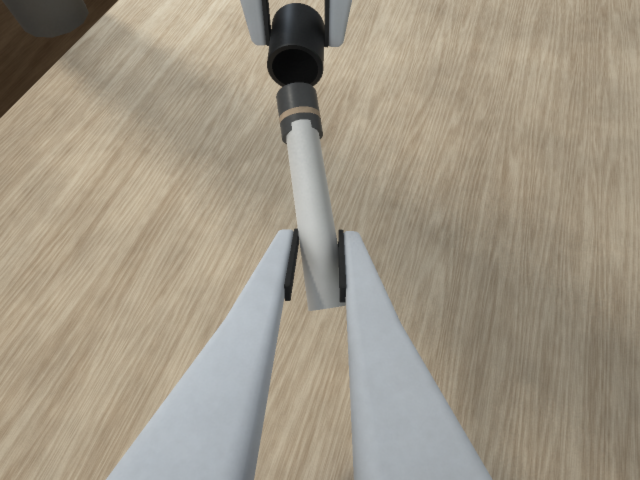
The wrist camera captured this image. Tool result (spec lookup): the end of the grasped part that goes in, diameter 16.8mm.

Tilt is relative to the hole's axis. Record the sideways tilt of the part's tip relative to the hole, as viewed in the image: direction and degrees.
Left, 11.9°
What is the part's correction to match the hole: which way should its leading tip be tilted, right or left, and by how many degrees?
Right, 11.9 degrees
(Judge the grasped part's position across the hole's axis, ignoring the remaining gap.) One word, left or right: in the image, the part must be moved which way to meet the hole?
left
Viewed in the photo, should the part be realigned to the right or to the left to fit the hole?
Left
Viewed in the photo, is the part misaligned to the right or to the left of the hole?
Right
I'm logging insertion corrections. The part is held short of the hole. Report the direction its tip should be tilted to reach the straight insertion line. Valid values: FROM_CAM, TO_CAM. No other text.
FROM_CAM
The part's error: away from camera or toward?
Away from the camera.
